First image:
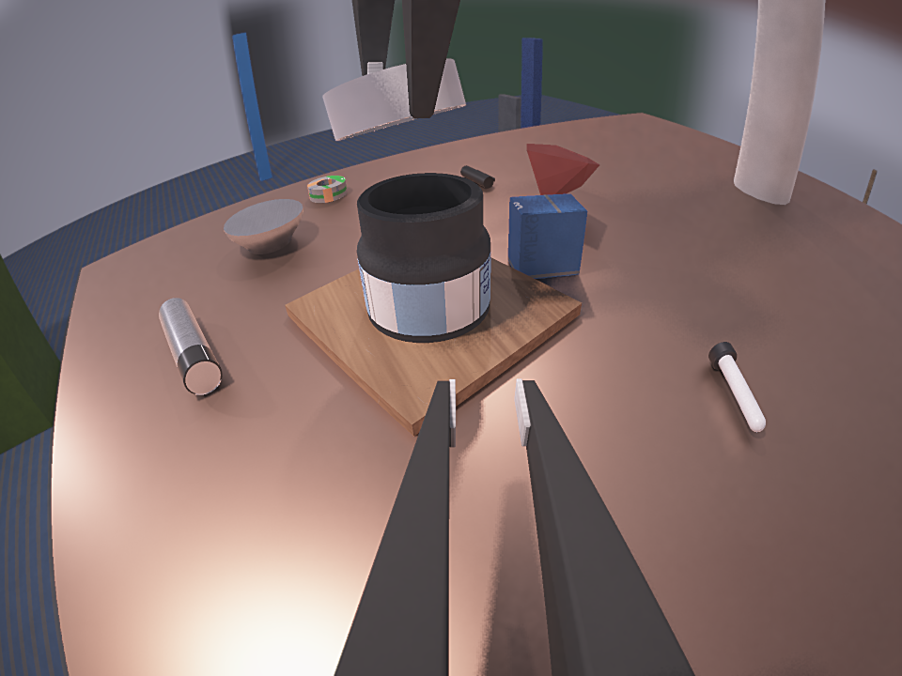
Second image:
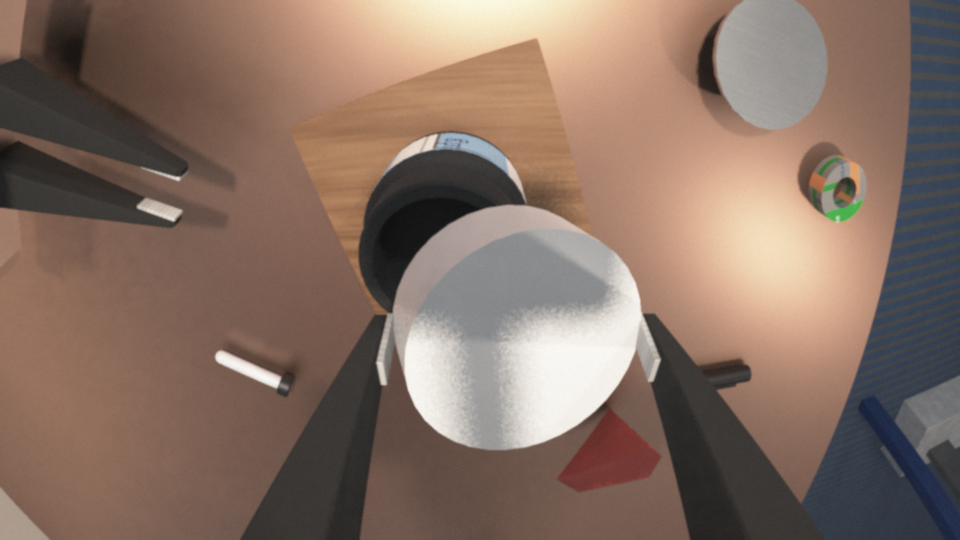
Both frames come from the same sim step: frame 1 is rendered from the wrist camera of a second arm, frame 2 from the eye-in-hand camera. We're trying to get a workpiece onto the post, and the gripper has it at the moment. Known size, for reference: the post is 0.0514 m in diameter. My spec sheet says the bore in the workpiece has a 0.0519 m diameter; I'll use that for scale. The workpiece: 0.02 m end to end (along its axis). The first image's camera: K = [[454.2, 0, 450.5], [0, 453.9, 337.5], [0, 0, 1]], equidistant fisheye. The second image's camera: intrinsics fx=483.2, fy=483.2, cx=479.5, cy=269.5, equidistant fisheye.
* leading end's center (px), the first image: (400, 121)
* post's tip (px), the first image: (419, 192)
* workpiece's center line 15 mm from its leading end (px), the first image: (391, 88)
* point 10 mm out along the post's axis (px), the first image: (417, 169)
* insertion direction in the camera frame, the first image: [0.04, 0.76, 0.65]
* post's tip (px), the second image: (441, 264)
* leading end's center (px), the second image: (503, 313)
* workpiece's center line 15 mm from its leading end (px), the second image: (525, 342)
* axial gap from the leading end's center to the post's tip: 26.7 mm
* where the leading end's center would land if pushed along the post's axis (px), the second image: (499, 264)
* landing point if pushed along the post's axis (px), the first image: (405, 180)
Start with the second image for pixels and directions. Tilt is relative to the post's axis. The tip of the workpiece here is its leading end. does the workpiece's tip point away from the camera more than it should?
yes
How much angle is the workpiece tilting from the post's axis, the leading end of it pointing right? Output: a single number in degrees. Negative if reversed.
-16
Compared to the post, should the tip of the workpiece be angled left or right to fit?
Right.
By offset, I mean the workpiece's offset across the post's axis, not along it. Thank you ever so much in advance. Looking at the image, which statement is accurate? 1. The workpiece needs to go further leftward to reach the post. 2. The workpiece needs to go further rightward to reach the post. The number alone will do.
1
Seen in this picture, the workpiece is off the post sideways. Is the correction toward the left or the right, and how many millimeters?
Toward the left, 17.4 mm
